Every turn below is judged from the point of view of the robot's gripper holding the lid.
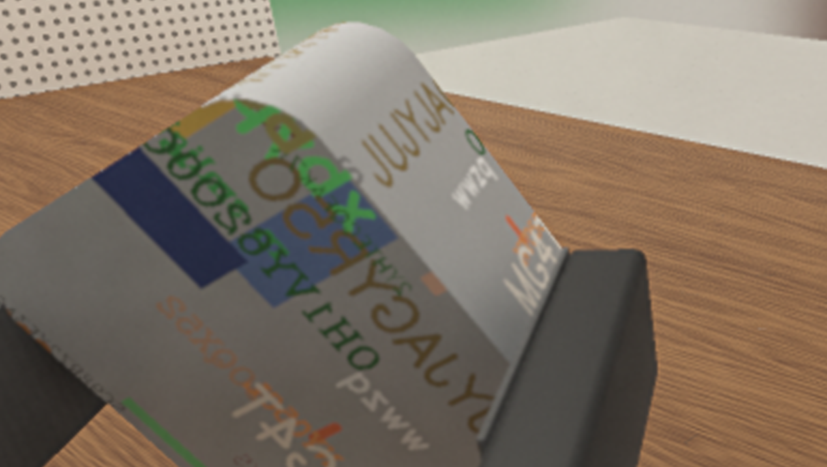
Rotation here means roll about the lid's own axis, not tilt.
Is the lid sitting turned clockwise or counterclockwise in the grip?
counterclockwise
